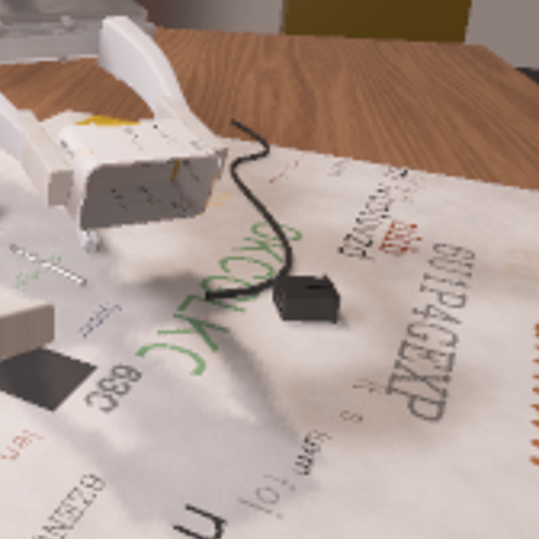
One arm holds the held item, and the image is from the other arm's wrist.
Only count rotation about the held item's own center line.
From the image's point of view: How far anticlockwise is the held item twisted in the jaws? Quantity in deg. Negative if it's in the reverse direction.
-3
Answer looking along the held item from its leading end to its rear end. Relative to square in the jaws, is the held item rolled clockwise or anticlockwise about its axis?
clockwise
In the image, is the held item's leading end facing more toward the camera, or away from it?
toward
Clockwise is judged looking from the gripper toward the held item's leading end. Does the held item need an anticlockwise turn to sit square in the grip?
no
